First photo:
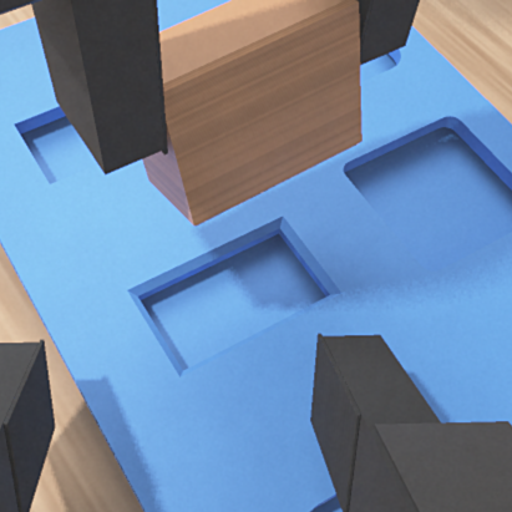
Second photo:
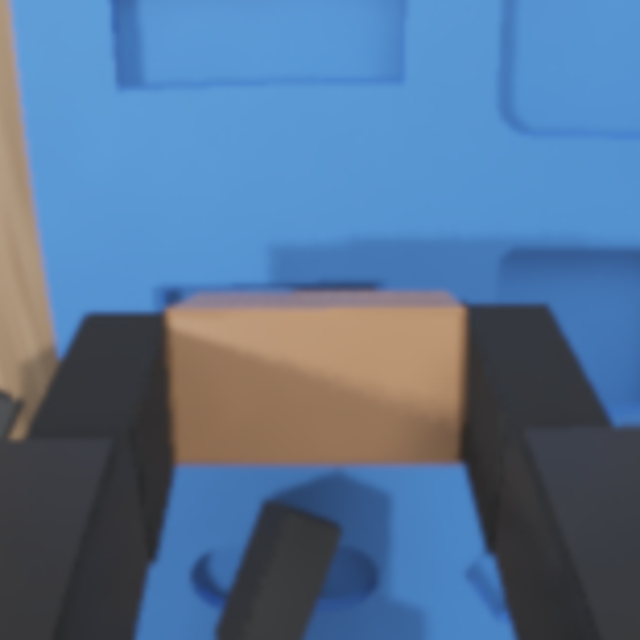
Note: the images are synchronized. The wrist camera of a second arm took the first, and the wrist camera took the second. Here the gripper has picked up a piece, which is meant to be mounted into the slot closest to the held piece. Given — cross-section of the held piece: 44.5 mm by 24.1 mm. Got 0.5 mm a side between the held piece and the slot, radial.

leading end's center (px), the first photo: [253, 165]
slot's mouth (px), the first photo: [234, 291]
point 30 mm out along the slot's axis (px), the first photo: [242, 222]
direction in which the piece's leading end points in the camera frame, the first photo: [0.21, 0.64, 0.74]
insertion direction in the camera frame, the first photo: [-0.01, 0.41, 0.91]
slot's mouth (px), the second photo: [270, 343]
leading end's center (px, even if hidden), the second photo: [323, 357]
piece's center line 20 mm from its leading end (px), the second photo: [318, 376]
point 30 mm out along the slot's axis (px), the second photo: [265, 419]
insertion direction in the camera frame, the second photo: [-0.04, -0.49, 0.87]
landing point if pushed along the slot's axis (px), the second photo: [320, 288]
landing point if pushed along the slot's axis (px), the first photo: [244, 239]
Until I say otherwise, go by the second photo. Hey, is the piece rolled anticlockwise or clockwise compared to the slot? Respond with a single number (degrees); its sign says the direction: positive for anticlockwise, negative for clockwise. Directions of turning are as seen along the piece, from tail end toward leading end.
0.0
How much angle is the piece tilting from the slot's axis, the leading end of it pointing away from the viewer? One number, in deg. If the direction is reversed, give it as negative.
20.7
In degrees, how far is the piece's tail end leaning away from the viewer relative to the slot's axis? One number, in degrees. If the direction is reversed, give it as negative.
-20.7
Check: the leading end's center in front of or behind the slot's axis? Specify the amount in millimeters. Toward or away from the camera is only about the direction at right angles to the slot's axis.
13.7 mm in front
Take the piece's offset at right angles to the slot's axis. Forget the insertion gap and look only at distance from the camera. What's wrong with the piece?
Too close to the camera.
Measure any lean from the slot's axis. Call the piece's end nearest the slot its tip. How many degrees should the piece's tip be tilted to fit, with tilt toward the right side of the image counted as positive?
-3.7°
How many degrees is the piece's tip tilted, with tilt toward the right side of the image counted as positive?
3.7°
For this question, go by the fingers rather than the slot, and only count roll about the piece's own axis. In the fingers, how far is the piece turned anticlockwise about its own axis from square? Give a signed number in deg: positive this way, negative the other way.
-0.5
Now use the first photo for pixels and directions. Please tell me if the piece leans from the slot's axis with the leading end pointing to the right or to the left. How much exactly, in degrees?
14.5 deg right
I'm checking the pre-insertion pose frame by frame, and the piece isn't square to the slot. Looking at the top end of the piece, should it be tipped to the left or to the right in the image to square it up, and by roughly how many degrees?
To the right, about 14.5°
